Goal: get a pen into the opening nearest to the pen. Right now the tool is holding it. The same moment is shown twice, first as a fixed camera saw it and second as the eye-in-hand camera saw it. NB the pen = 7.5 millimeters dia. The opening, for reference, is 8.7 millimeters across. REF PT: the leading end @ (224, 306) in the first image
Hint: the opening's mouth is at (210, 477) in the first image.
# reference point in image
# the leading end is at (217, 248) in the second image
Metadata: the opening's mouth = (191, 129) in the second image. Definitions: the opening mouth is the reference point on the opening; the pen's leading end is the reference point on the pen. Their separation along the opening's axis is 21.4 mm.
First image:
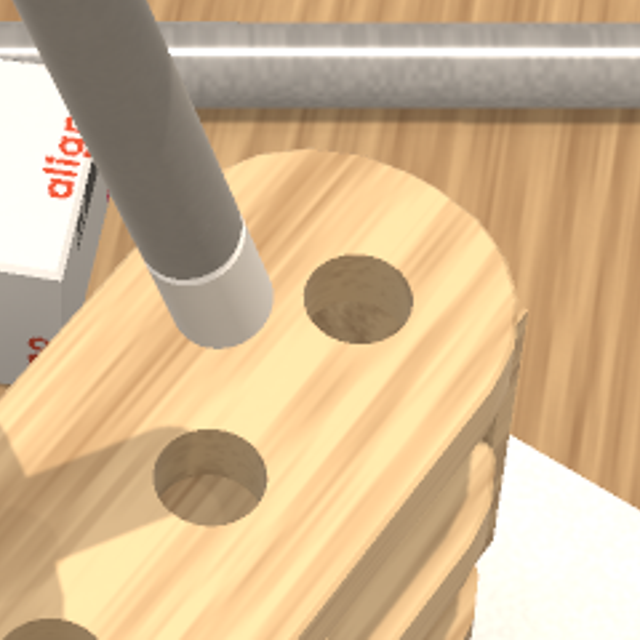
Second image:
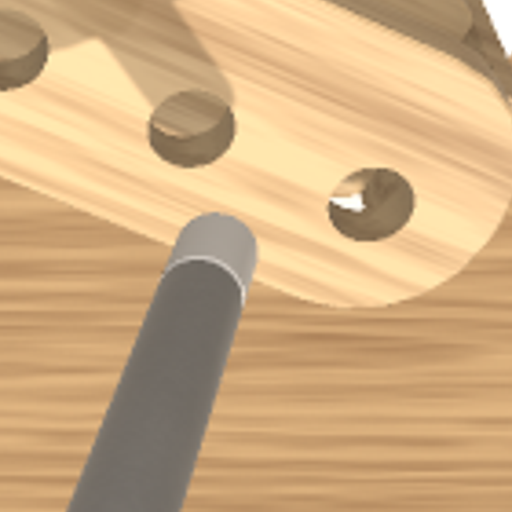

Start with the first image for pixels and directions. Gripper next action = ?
Tilt the pen's back end 12° right and 12° away from the camera, pivoting on its leading end. Move the pen 1 mm toward the camera. Then guide it straight in.
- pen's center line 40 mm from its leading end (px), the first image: (102, 46)
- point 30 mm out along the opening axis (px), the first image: (221, 239)
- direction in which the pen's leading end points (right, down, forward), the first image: [0.20, 0.51, 0.84]
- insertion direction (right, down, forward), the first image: [-0.02, 0.68, 0.73]
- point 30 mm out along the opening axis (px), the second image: (221, 296)
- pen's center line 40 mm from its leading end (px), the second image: (151, 436)
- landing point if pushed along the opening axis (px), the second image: (197, 132)
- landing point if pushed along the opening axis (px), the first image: (216, 471)
